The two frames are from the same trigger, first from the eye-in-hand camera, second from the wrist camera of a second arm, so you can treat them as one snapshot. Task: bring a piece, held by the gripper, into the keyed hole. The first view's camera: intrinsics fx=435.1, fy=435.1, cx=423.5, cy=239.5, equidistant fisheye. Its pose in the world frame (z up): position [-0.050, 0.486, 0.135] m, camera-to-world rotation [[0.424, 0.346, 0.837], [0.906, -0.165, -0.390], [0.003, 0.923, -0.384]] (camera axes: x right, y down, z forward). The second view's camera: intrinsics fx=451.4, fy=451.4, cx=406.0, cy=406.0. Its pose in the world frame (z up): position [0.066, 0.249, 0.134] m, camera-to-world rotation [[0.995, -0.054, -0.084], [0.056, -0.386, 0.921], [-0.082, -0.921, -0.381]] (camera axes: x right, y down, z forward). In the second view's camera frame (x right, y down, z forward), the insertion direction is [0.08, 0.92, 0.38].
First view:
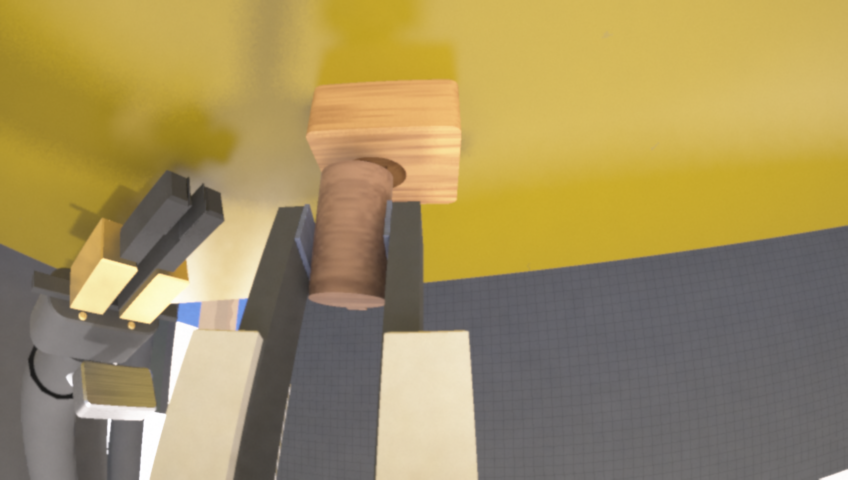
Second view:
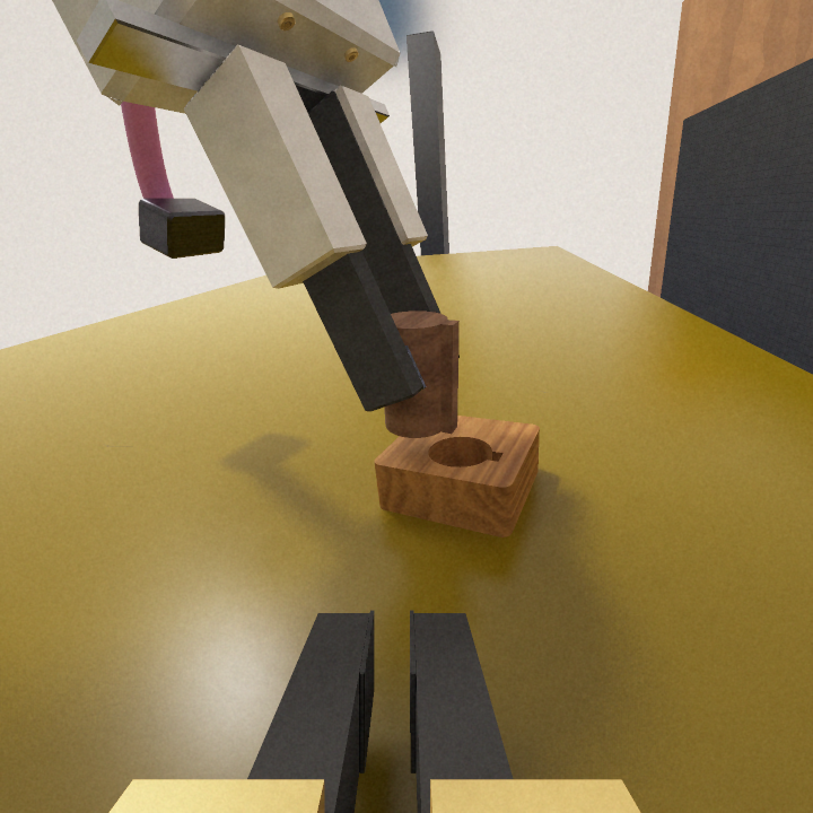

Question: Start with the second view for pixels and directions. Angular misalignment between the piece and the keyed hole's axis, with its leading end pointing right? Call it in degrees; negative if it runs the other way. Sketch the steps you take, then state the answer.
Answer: Leading end at (416, 423)
30 mm back along its center line: (414, 351)
If it were straight, that would be at (410, 350)
The difference has a component of 4.0 px right
At about 2.68 px/mm, that's 4.0 / 2.68 = 1.5 mm
Its tail end leans asin(1.5 / 30) = 3° that way, so its leading end points left
Answer: -3
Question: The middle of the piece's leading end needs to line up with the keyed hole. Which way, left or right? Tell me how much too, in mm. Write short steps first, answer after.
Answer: Leading end at (416, 423), keyed hole at (459, 450)
Gap along the axis ≈ 11.4 mm
Pushed straight in, it lands at (418, 448)
Its miss has a component of 41.4 px left
Scale that way ≈ 2.49 px/mm
Offset = 41.4 / 2.49 = 16.6 mm
Answer: 16.6 mm right
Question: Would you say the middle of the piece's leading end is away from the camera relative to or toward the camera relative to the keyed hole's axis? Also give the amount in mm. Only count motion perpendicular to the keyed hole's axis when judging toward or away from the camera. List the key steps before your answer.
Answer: The second view: leading end at (416, 423), keyed hole at (459, 450)
The first view: leading end at (357, 177), keyed hole at (373, 174)
Let g be the gap along the axis, d the offset away from the second view's camera, and s the offset to the right in the second view
s ≈ -16.7 mm
In the second view it looks 11.6 mm out along the axis: 0.88 g + 0.48 d + 0.02 s = 11.6
In the first view it looks -5.7 mm across the axis (right is positive): 0.83 d + 0.56 s = -5.7
Solving: g = 11.2 mm, d = 4.4 mm
Answer: 4.4 mm away
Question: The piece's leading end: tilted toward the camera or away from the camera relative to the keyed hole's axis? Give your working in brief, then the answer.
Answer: If it were straight, the piece would be seen about 65° from end-on
It's seen about 63° from end-on
Its tail end leans 65 - 63 = 2° toward the camera, so its leading end points away from the camera
Answer: away
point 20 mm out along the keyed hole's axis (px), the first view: (371, 221)
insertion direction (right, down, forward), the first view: [0.00, -0.92, 0.38]
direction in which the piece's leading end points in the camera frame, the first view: [0.02, -0.95, 0.32]
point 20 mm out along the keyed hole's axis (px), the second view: (457, 404)
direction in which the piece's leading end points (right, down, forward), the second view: [0.03, 0.90, 0.43]
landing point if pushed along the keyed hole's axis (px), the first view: (359, 150)
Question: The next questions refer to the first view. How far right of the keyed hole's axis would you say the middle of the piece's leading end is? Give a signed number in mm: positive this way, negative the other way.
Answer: -6.0
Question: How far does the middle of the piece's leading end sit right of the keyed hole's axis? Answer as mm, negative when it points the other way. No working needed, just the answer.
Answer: -6.0
